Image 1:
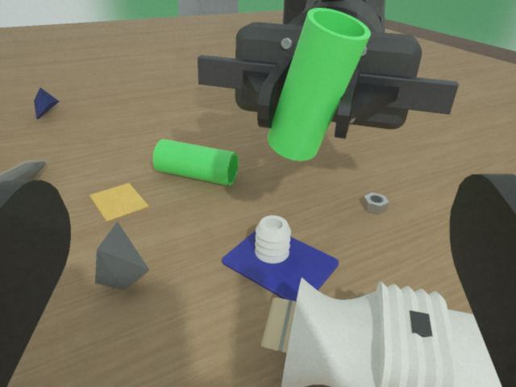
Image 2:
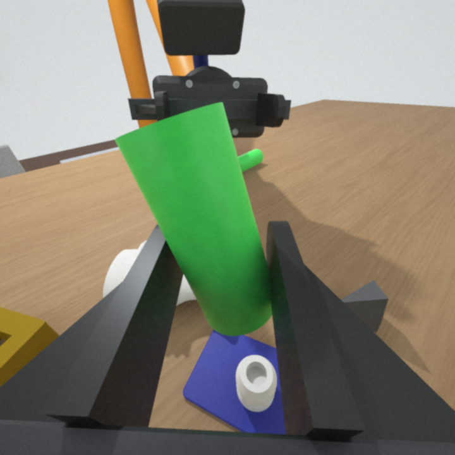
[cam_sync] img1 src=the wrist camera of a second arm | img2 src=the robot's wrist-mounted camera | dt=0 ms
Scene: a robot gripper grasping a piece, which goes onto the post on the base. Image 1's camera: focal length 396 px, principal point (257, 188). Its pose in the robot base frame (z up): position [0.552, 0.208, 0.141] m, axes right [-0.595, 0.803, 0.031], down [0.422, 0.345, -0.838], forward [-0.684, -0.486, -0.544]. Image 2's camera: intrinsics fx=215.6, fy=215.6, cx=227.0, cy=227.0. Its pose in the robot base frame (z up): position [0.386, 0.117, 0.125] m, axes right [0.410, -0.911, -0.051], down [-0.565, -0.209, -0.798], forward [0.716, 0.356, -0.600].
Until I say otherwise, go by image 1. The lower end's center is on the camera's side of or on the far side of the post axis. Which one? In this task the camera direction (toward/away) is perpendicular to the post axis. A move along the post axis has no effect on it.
camera's side

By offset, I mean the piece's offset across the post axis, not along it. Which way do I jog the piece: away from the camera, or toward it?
away

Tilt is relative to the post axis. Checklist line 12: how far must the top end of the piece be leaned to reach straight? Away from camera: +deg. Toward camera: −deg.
10.9°

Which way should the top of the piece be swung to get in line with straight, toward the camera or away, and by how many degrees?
Away from the camera, 10.9°

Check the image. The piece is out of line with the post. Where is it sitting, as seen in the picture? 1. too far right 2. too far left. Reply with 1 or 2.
1

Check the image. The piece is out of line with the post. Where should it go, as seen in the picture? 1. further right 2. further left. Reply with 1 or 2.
2
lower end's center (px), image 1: (292, 143)
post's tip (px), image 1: (273, 224)
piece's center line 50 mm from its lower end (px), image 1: (336, 29)
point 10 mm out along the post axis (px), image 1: (274, 207)
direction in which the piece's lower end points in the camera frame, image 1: [-0.24, 0.69, 0.69]
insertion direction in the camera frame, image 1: [-0.03, 0.84, 0.54]
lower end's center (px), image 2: (240, 303)
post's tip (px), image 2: (256, 372)
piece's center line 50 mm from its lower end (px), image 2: (174, 132)
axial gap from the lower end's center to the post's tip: 46 mm
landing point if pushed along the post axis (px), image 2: (242, 365)
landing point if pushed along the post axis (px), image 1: (284, 229)

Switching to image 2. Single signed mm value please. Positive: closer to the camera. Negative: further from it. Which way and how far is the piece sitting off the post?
-2

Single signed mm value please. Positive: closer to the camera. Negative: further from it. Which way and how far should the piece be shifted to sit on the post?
2
